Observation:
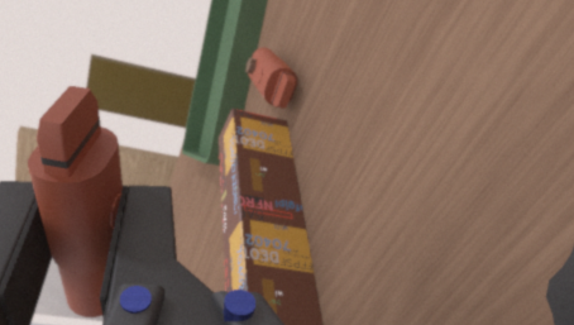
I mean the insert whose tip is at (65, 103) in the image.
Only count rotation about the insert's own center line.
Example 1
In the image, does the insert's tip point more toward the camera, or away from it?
toward

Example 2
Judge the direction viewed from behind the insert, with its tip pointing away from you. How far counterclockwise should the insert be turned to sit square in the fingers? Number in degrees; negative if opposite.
-13

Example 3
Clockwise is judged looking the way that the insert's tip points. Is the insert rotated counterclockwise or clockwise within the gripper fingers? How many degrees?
counterclockwise, 13°

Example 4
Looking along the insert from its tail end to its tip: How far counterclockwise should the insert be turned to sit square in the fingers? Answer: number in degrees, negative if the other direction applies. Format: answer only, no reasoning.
-13
